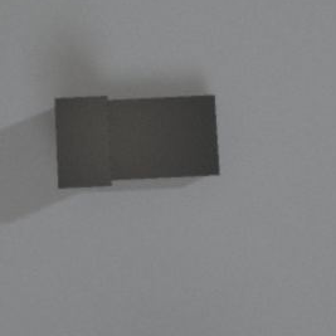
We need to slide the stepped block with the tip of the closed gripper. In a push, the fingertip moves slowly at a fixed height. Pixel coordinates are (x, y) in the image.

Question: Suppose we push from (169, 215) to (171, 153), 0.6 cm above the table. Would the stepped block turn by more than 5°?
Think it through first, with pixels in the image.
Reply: In the image, it goes mostly up.
The center of mass is at (119, 139).
The push's line passes right of the center of mass.
Pushing up, right of the center of mass, turns it counterclockwise.
Answer: Yes.
